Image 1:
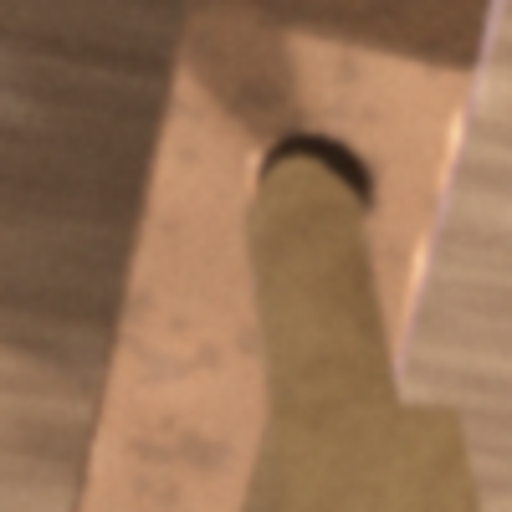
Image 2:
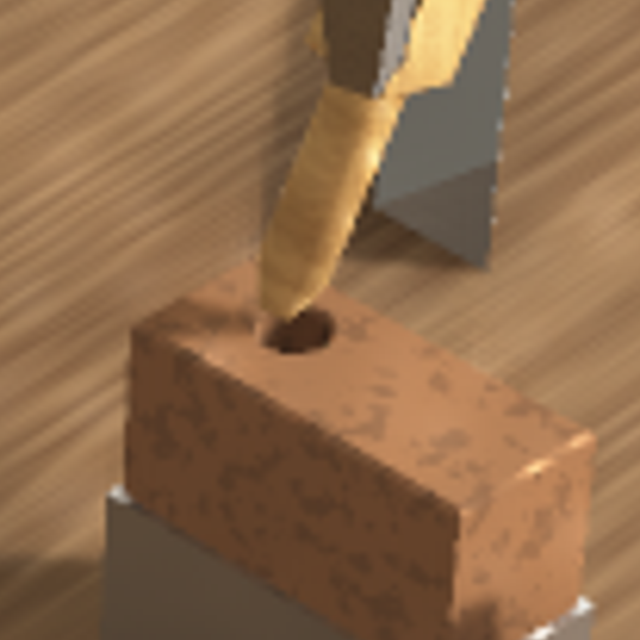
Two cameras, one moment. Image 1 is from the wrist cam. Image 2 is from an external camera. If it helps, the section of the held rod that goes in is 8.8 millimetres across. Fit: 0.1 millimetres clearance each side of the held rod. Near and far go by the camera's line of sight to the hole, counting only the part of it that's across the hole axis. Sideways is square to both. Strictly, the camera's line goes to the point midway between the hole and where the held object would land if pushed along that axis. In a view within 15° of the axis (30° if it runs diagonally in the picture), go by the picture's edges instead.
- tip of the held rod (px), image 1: (297, 180)
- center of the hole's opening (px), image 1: (311, 185)
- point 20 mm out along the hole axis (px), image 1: (269, 307)
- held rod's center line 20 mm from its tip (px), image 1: (324, 345)
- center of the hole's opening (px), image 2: (291, 328)
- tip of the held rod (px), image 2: (277, 307)
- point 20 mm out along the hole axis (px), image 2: (302, 183)
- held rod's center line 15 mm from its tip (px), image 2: (321, 197)
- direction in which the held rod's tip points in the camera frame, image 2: [-0.26, 0.81, 0.53]
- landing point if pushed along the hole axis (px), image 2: (275, 326)
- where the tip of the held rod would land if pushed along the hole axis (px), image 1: (302, 166)
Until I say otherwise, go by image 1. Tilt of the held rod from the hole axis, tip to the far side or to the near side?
near side
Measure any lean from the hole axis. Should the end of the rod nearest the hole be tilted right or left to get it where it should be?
right
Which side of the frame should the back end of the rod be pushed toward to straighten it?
Left
